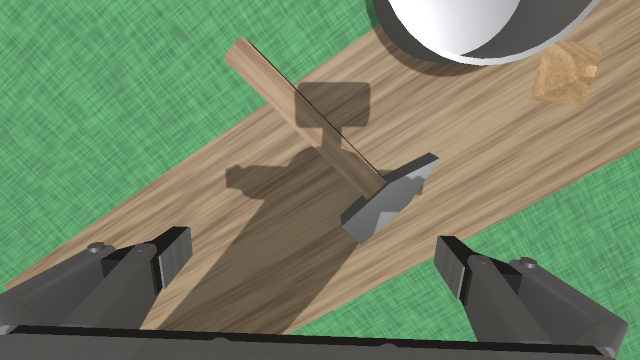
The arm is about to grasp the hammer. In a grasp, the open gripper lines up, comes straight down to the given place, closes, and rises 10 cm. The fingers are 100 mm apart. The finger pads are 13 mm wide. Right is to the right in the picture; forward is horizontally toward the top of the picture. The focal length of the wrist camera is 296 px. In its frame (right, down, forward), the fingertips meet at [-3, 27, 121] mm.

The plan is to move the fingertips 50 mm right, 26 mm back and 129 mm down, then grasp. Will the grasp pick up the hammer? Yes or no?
Yes
